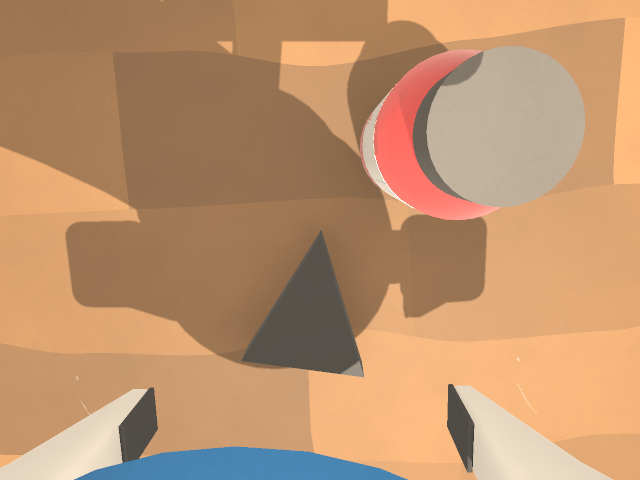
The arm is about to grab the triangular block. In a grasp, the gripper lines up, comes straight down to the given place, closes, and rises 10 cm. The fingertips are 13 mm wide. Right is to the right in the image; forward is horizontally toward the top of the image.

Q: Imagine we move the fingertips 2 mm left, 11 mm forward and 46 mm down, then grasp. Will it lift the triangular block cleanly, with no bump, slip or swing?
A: Yes
